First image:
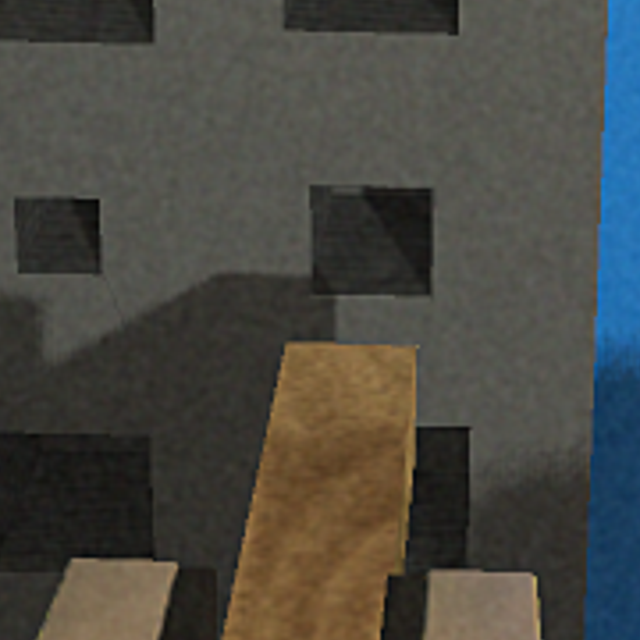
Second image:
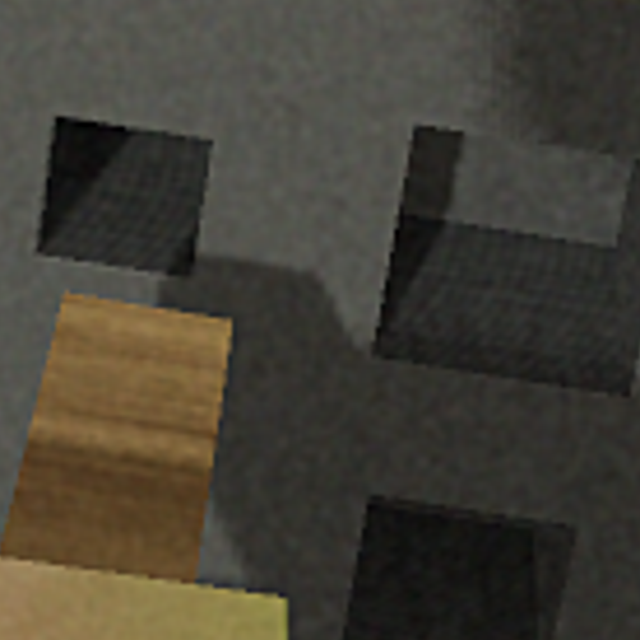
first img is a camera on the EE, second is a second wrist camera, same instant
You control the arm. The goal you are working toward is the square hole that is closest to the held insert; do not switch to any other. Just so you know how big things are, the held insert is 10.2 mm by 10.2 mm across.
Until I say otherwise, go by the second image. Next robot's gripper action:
Move the held insert 3.1 mm left. Then guide it straight in.
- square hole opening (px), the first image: [370, 243]
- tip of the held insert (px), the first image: [350, 401]
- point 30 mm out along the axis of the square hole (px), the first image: [339, 431]
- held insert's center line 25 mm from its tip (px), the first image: [320, 597]
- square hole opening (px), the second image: [123, 200]
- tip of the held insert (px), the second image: [136, 379]
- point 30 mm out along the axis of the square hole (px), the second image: [66, 461]
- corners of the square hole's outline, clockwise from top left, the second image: [55, 118], [212, 142], [191, 280], [36, 256]
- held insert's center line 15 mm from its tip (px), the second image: [106, 529]
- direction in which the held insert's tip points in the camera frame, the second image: [0.03, -0.34, 0.94]
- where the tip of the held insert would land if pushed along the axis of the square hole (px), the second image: [168, 206]
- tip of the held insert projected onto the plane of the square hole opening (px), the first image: [371, 274]

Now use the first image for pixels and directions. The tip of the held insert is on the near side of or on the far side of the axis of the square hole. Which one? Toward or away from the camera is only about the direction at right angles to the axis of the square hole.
far side

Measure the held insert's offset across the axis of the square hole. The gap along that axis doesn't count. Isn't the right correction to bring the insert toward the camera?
Yes
